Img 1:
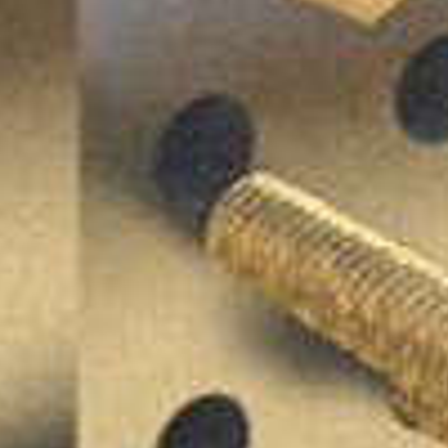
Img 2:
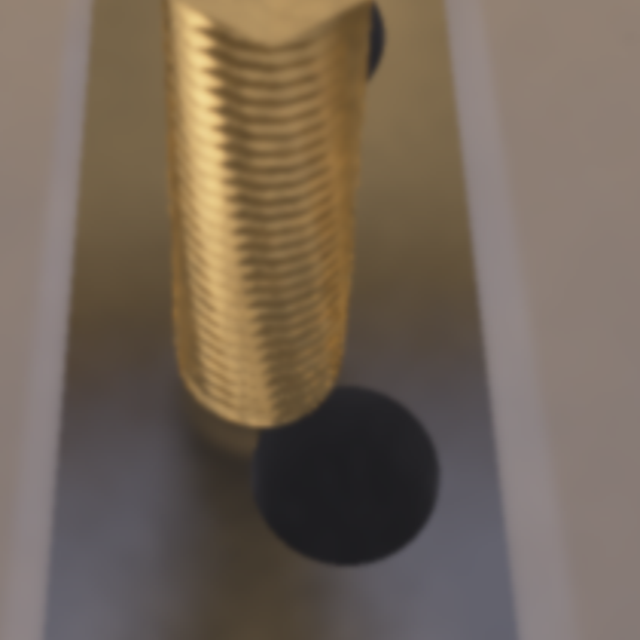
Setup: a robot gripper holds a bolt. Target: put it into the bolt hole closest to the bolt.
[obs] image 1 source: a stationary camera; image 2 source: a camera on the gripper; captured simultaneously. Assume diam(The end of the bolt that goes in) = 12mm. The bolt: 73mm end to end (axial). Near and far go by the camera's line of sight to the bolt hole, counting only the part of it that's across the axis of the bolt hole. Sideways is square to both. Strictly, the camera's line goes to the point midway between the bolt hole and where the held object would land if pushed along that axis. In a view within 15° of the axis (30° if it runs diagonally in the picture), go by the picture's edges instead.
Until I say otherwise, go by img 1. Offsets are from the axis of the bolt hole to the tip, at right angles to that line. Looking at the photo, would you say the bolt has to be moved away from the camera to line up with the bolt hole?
No
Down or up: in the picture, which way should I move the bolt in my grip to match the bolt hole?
up
